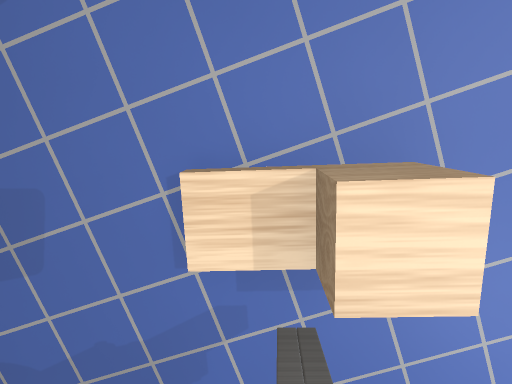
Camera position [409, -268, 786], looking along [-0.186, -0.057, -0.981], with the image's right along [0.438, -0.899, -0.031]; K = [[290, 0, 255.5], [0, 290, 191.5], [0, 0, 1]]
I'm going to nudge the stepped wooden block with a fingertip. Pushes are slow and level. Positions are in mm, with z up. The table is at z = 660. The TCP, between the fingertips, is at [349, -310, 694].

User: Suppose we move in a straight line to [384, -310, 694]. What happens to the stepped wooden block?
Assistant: It slides along with almost no turn.
